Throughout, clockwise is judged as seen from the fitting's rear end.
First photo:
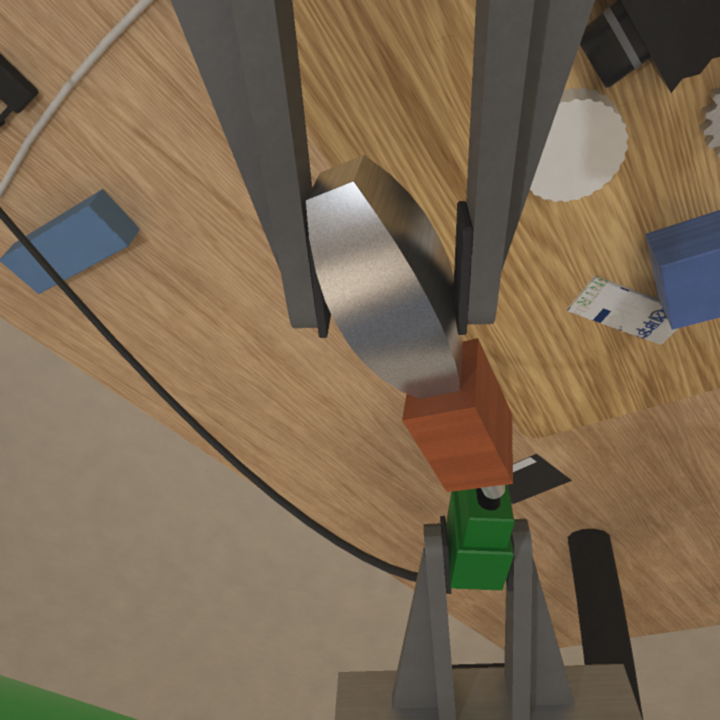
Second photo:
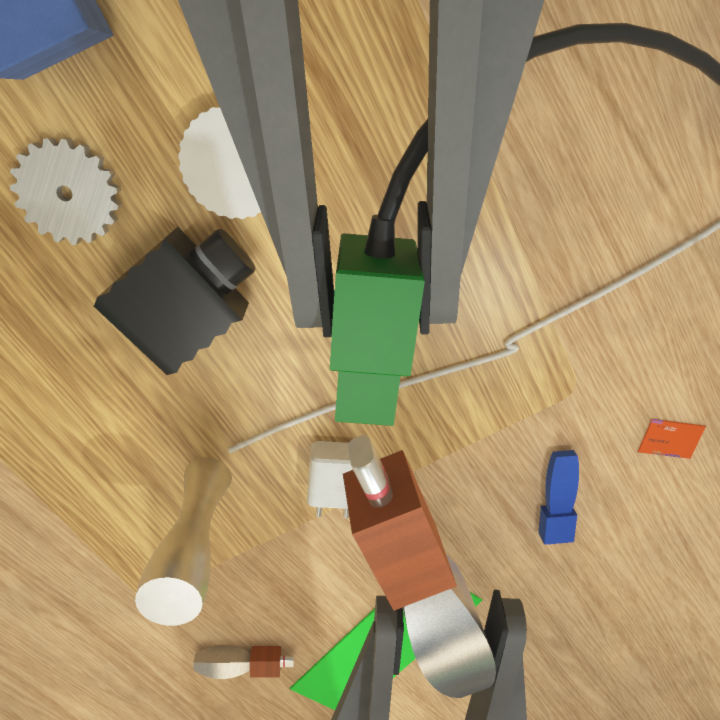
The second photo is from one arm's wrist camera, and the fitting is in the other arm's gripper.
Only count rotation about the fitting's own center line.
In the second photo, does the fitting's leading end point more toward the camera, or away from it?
toward
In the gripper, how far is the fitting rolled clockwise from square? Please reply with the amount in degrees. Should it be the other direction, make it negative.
8
